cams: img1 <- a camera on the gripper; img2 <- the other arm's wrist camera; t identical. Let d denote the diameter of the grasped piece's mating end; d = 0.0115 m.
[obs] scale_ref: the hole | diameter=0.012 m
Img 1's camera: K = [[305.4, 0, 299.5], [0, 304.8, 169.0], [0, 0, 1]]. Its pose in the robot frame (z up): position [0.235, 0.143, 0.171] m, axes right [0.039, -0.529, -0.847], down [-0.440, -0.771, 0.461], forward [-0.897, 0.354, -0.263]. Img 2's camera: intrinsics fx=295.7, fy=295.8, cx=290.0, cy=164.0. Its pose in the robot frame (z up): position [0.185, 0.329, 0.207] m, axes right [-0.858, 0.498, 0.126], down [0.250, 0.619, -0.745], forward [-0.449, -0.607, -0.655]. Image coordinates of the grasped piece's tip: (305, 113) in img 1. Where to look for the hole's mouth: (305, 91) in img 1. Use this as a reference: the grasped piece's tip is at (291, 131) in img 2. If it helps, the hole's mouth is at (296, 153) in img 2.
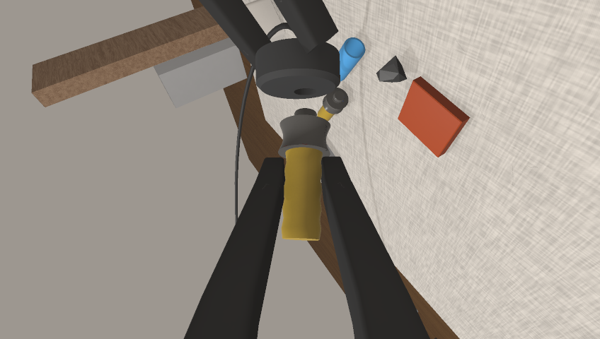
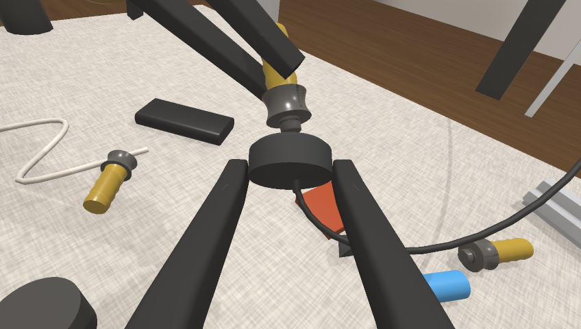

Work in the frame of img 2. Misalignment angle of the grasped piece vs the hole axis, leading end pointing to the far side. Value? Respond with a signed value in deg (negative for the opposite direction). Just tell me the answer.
+9
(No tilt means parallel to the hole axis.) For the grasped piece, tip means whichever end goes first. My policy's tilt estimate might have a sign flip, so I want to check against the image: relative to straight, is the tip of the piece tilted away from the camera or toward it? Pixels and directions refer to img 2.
The tip is tilted away from the camera.
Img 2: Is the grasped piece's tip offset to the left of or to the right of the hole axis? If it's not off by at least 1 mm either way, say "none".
Left
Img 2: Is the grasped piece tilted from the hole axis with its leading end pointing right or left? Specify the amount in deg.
11° right
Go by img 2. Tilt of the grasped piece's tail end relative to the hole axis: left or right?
Left
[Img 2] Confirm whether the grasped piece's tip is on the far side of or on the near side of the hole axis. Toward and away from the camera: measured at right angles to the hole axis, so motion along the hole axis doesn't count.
Near side
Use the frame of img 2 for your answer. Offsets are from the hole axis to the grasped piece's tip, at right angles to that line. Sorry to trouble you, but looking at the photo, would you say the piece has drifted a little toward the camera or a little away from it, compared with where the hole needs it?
toward
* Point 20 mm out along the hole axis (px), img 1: (306, 129)
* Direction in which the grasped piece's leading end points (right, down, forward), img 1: [0.04, -0.96, 0.27]
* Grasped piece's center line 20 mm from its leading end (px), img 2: (284, 98)
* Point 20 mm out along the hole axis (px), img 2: (296, 120)
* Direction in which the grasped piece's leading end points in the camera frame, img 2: [0.19, 0.96, -0.22]
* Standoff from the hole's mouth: 12.0 mm
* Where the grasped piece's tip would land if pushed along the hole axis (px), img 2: (291, 151)
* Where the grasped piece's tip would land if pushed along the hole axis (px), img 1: (305, 90)
